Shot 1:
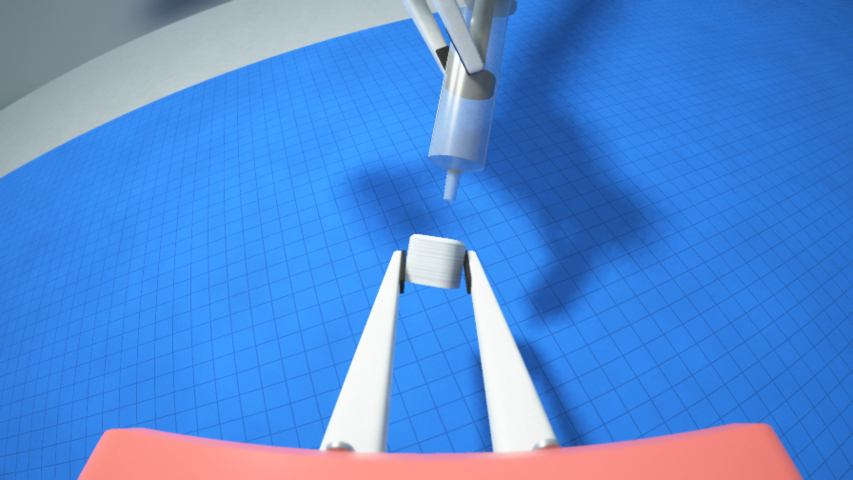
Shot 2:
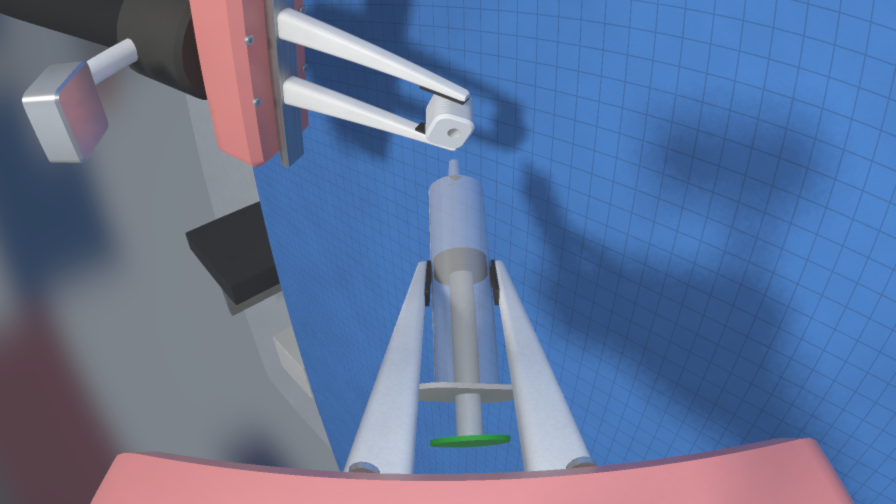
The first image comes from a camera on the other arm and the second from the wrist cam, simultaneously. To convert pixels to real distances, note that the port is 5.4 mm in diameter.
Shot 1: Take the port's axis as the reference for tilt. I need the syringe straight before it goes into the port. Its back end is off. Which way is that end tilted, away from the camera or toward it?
Away from the camera.
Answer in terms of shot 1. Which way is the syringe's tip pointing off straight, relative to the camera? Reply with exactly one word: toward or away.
toward
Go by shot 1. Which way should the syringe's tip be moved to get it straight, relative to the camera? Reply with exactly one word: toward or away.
away
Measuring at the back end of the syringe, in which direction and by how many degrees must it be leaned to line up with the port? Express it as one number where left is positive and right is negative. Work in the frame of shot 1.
+2°
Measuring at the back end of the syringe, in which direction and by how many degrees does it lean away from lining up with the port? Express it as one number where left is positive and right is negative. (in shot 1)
-2°
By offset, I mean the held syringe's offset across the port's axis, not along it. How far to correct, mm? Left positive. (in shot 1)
2 mm
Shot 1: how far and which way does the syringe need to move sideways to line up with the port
2 mm left
